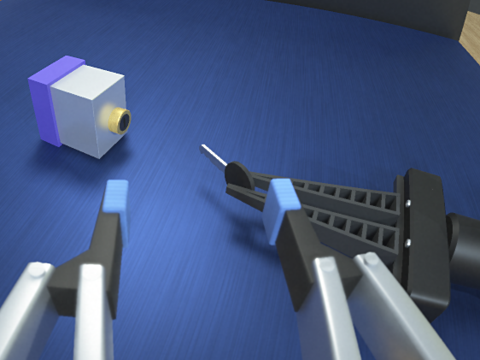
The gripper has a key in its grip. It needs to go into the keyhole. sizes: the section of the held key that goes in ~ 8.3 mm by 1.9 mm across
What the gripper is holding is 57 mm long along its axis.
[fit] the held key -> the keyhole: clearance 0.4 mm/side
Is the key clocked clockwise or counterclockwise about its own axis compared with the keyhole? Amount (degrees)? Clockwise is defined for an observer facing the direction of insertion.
Unclear from this view: somewhere between 21.0° clockwise and 20.0° counterclockwise. I'd look again from closer, or from another side.

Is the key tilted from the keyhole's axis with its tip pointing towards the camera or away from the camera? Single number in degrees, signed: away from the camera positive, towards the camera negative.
24.4

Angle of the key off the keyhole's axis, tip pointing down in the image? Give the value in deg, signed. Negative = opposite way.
-17.9

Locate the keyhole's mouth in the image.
[124, 122]

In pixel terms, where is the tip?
[199, 147]

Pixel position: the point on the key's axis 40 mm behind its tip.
[235, 178]

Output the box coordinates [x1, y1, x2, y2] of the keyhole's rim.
[123, 116, 125, 127]

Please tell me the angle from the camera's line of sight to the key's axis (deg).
51.6°

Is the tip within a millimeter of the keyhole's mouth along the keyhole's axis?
no

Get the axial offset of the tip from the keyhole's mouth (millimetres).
65.4 mm

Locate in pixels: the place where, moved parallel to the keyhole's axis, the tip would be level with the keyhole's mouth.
[124, 121]

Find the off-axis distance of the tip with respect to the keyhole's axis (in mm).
0.9 mm
